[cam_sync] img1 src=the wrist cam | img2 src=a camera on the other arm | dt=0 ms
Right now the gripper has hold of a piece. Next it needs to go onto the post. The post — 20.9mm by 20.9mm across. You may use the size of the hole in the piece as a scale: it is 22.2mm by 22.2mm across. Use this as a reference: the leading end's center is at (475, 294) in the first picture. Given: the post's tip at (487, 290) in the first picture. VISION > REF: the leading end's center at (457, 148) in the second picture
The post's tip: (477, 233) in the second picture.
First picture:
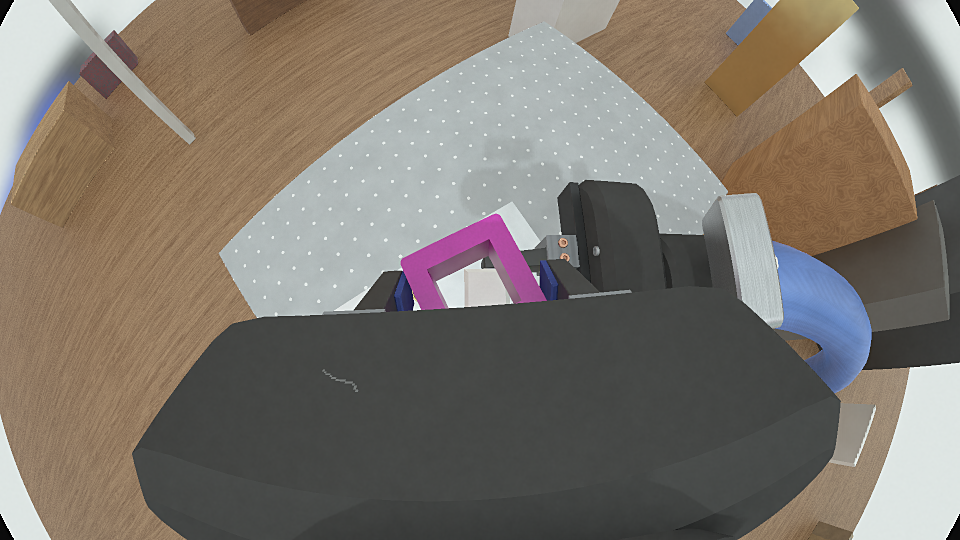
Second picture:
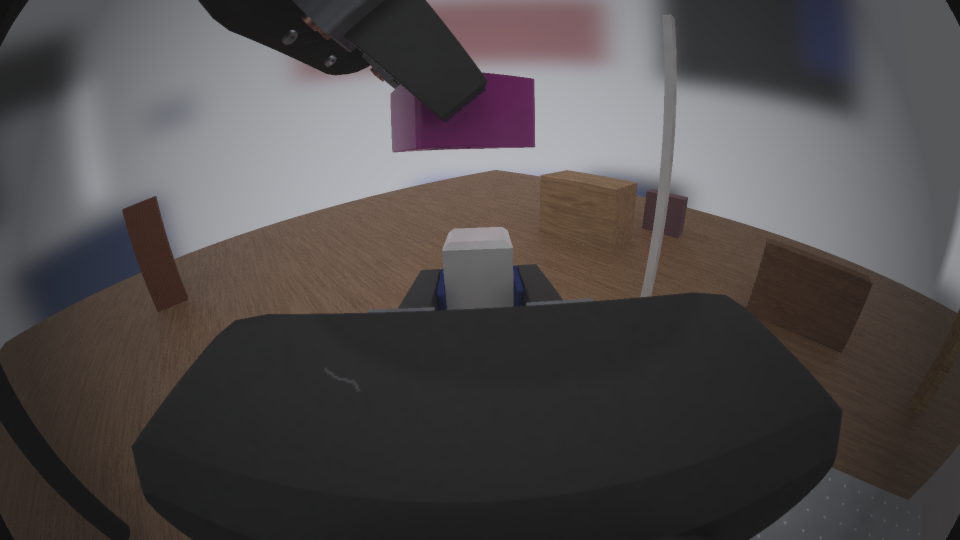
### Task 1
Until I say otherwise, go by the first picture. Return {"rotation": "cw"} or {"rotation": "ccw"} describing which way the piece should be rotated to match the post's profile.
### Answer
{"rotation": "cw"}
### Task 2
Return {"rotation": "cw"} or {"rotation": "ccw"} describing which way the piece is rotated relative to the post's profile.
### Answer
{"rotation": "ccw"}
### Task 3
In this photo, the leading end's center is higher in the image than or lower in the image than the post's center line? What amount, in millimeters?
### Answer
Lower, 5 mm
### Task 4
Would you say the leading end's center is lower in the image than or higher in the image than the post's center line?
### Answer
Lower
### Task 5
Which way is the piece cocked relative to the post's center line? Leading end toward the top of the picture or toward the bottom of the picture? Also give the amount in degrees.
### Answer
Down, 1 deg
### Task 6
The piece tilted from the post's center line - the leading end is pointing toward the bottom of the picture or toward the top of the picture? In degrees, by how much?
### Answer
Down, 1 deg
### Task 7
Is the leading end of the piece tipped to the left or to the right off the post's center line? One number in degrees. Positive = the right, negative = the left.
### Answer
1
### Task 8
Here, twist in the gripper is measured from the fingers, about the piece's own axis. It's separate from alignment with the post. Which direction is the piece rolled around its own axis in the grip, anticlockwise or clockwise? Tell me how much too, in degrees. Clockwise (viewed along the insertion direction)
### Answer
Anticlockwise, 23 deg
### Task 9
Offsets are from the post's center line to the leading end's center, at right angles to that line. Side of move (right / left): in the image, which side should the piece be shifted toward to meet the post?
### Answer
Right
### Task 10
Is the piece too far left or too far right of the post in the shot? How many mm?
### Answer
Left, 5 mm
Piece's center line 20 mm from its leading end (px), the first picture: (473, 285)
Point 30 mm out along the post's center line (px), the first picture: (488, 279)
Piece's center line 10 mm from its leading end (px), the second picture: (457, 118)
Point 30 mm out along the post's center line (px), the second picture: (473, 139)
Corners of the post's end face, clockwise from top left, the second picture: (453, 228), (502, 226), (505, 239), (448, 242)
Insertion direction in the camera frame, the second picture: [0.04, 0.93, 0.35]
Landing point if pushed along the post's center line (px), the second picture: (462, 230)
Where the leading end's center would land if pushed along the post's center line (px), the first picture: (476, 301)
